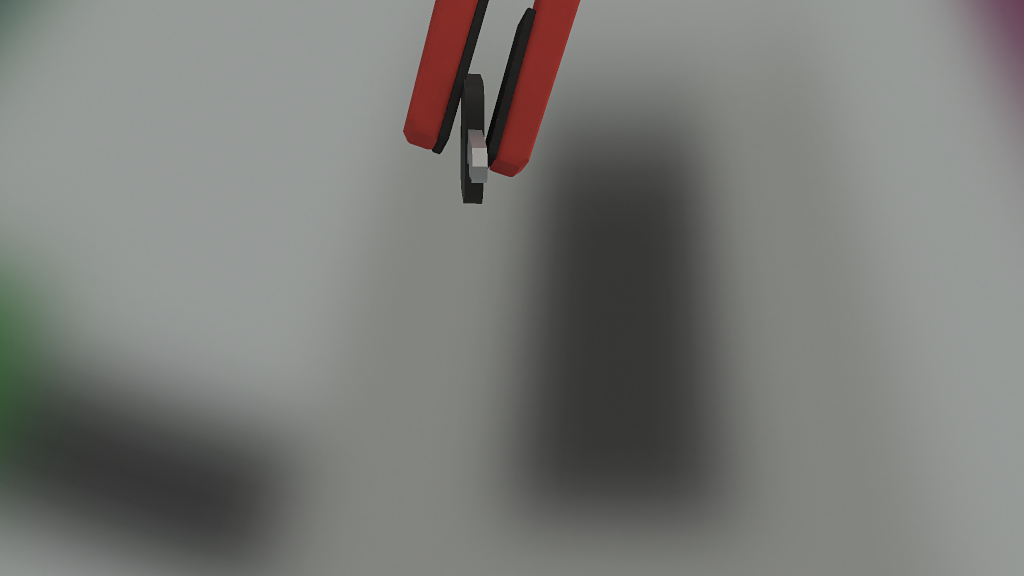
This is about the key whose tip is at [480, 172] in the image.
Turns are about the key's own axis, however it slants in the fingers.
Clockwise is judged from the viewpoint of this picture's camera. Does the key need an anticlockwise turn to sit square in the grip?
No
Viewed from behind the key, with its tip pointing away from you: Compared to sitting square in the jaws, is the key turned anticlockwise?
No
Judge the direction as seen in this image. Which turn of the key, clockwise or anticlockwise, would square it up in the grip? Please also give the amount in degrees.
Clockwise, 18 degrees
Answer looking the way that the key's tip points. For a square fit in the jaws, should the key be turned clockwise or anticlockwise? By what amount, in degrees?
Anticlockwise, 18 degrees
